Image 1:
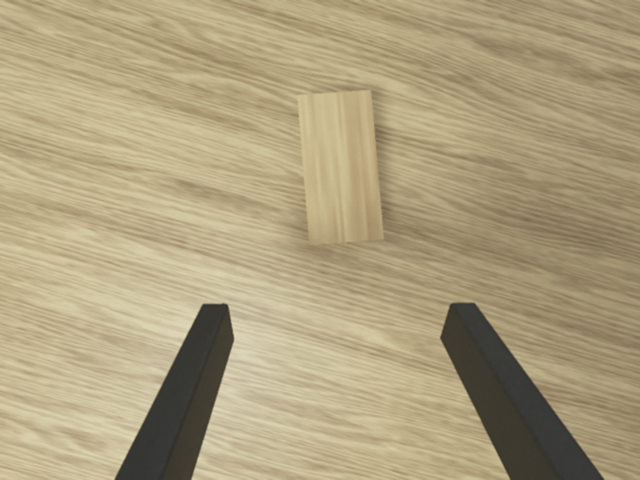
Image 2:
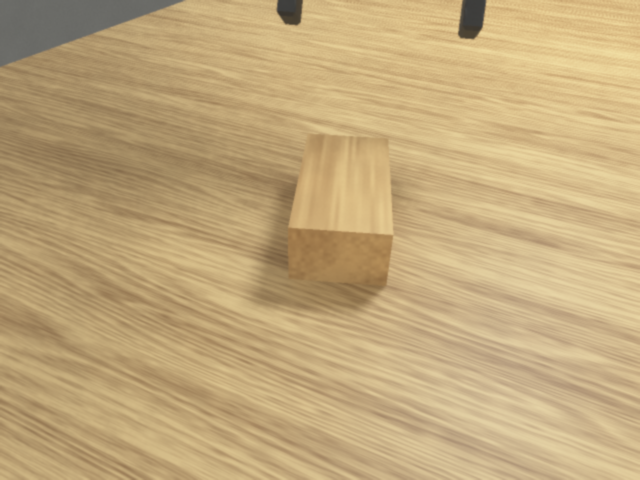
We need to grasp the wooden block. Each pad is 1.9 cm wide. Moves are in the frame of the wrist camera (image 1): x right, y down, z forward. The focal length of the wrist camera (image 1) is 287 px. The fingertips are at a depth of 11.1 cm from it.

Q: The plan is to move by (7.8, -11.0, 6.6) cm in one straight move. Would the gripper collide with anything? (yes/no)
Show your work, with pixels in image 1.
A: Path of the gripper's tip: (338, 319) to (458, 111)
Height above the table: 7.2 cm to 1.0 cm
After 10.1 cm, a finger hits the wooden block at (340, 173).
Answer: yes
